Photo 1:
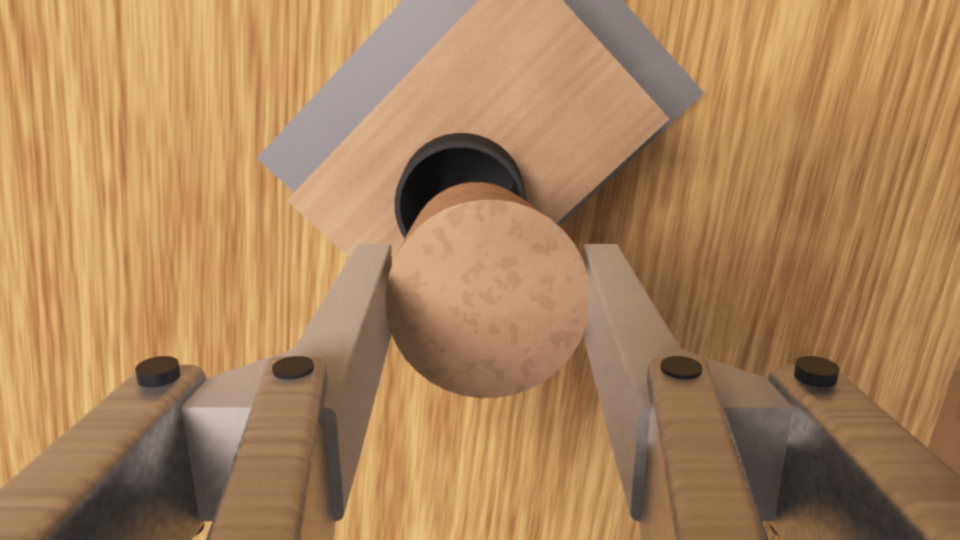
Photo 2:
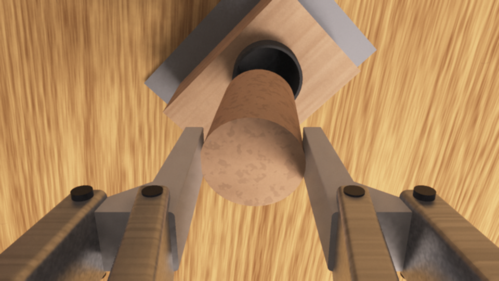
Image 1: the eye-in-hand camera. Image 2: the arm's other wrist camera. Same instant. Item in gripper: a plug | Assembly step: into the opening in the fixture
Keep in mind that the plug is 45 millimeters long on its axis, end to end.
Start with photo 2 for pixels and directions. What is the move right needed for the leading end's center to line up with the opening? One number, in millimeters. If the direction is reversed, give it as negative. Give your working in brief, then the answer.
Leading end at (259, 102), opening at (267, 80)
Gap along the axis ≈ 34.7 mm
Pushed straight in, it lands at (258, 80)
Its miss has a component of 9.3 px left
Scale that way ≈ 2.05 px/mm
Offset = 9.3 / 2.05 = 4.5 mm
Final answer: 4.5

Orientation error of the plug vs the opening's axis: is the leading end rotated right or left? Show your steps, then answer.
Leading end at (259, 102)
30 mm back along its center line: (255, 140)
If it were straight, that would be at (260, 130)
The difference has a component of 6.0 px left
At about 2.91 px/mm, that's 6.0 / 2.91 = 2.1 mm
Its rear end leans asin(2.1 / 30) = 4° that way, so its leading end points right
Final answer: Right

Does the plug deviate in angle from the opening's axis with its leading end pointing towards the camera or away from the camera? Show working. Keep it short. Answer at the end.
If it were straight, the plug would be seen about 18° from end-on
It's seen about 25° from end-on
Its rear end leans 25 - 18 = 7° away from the camera, so its leading end points towards the camera
Final answer: Towards
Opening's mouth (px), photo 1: (460, 207)
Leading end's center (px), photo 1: (476, 248)
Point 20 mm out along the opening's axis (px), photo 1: (457, 229)
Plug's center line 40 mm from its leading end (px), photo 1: (486, 293)
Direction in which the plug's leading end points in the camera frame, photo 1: [-0.06, -0.21, 0.98]
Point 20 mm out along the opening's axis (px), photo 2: (268, 92)
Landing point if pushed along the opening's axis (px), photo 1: (478, 206)

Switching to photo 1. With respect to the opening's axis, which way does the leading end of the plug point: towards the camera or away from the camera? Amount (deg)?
Away, 7 degrees

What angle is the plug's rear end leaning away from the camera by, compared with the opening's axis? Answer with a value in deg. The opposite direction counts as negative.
-7

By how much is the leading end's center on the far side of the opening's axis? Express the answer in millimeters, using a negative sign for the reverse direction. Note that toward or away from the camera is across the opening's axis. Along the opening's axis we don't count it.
-0.6

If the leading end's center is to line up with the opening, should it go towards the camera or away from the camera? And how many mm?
Away, 0.6 mm
